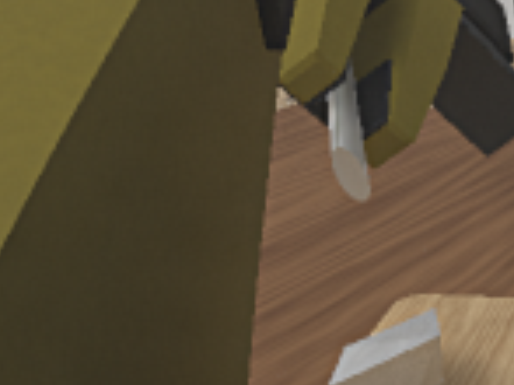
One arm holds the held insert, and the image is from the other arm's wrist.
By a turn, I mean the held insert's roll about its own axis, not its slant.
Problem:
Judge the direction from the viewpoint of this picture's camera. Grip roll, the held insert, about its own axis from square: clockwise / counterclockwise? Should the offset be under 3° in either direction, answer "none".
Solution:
Clockwise
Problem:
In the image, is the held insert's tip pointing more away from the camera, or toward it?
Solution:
Toward
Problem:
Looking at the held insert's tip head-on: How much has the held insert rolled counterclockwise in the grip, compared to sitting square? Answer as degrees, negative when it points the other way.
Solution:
-19.3
